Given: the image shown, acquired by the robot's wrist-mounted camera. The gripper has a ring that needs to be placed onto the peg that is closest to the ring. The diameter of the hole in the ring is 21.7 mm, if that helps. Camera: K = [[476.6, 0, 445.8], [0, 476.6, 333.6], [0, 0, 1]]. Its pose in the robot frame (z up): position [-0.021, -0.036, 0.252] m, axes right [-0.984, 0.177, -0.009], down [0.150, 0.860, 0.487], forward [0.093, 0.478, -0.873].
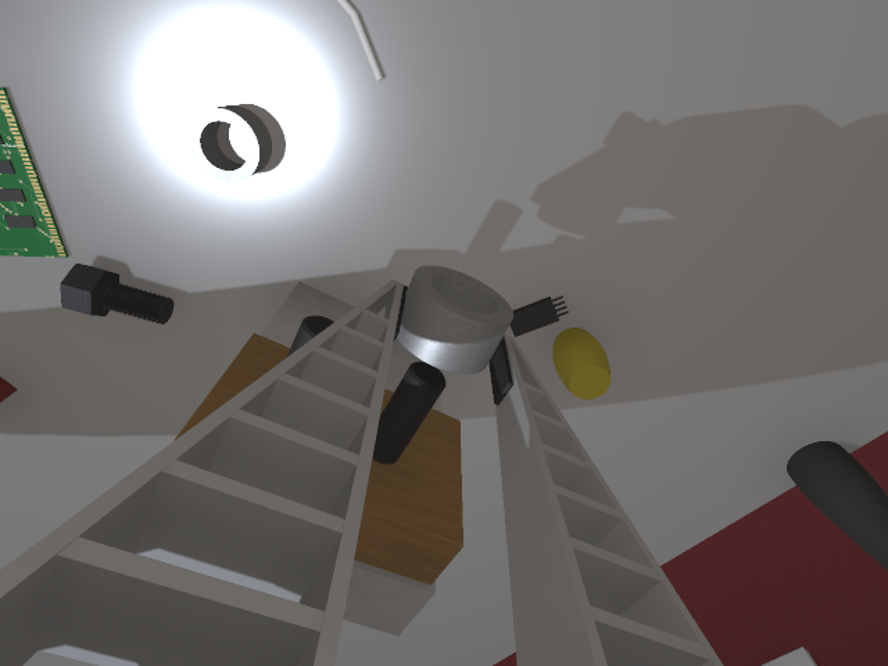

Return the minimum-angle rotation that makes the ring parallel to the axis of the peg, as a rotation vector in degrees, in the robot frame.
[0, 0, -5]

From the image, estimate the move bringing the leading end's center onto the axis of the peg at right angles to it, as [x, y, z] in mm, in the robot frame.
[0.0, 0.0, 7.8]

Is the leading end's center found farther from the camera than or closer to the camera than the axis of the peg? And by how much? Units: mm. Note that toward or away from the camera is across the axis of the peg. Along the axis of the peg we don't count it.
8 mm farther

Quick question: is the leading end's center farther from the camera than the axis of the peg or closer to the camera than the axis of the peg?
Farther

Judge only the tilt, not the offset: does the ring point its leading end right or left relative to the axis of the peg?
Right

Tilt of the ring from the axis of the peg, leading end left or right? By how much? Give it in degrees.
5° right

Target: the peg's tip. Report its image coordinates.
(429, 373)

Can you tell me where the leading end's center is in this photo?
(441, 341)

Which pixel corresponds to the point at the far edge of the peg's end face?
(433, 366)

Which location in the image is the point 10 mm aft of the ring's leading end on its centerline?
(453, 315)

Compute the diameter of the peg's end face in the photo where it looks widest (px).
36

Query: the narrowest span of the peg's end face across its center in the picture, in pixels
18

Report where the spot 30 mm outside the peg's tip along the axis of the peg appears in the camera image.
(477, 295)

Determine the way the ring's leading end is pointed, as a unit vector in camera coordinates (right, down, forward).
[-0.39, 0.80, 0.45]

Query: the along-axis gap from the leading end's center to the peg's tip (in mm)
8

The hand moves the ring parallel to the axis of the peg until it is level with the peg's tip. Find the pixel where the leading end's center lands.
(430, 360)

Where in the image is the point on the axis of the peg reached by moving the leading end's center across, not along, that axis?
(440, 354)
